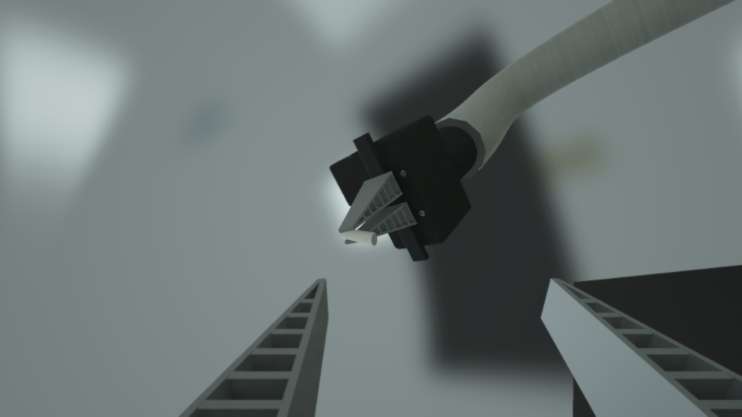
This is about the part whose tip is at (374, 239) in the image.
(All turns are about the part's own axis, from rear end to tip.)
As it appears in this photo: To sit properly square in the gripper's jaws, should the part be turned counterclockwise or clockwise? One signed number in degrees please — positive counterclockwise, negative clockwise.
32

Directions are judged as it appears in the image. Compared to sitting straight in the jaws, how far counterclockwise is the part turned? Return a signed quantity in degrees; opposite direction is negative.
-32

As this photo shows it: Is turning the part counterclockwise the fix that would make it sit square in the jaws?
Yes
